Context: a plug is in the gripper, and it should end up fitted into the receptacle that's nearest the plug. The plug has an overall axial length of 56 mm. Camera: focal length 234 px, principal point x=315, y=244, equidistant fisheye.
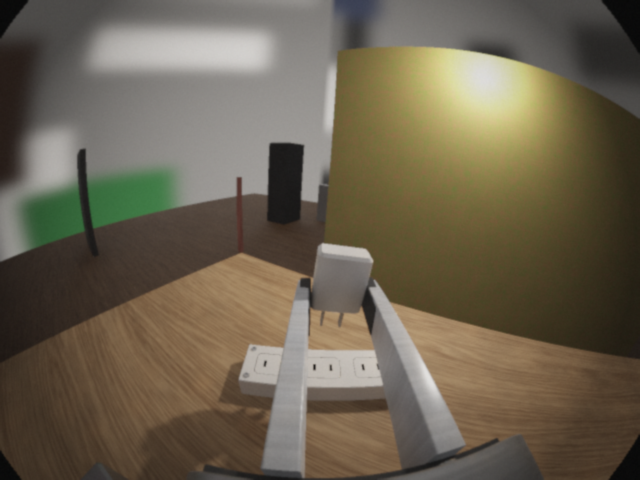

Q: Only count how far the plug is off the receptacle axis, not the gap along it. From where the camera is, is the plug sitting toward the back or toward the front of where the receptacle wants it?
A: back
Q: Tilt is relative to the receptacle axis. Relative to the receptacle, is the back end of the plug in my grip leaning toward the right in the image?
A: Yes
